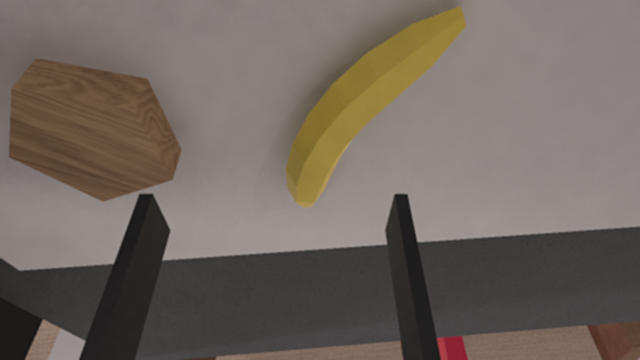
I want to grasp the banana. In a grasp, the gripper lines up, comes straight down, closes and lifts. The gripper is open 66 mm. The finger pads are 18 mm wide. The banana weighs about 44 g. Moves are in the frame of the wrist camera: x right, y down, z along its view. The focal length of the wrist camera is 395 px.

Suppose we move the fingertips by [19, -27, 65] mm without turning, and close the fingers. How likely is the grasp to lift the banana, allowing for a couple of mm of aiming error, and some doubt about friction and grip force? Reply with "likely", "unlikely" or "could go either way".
unlikely
